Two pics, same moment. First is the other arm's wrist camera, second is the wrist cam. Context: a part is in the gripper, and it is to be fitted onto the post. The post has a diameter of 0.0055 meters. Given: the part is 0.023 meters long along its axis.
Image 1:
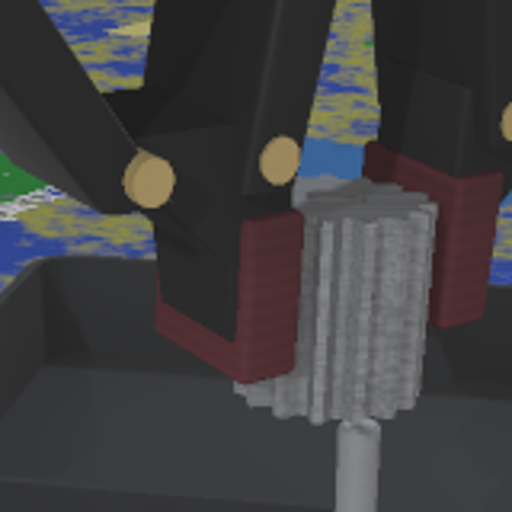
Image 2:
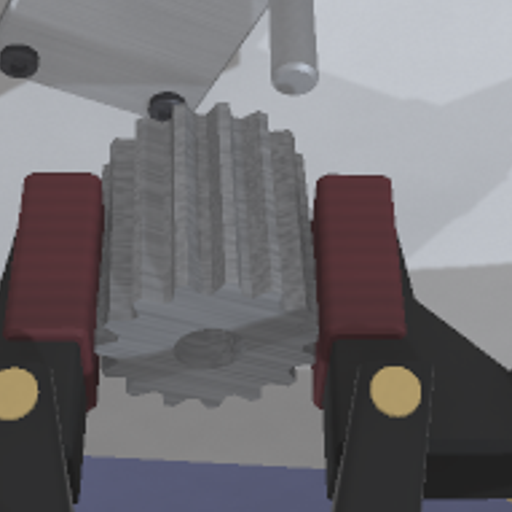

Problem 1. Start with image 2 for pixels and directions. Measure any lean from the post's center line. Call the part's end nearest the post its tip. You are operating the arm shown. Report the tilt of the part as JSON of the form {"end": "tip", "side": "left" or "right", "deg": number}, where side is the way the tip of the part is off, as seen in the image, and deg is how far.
{"end": "tip", "side": "left", "deg": 2}

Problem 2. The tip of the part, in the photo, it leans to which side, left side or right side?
left

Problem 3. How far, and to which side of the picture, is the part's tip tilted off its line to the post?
2° to the left

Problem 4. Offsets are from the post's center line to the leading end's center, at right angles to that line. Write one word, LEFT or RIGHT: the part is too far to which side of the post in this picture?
LEFT

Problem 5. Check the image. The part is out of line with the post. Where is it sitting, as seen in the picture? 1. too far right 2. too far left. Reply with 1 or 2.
2

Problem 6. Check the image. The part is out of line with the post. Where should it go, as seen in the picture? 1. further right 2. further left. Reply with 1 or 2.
1

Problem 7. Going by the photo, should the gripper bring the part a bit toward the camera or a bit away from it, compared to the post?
A bit toward the camera, 4.5 mm.
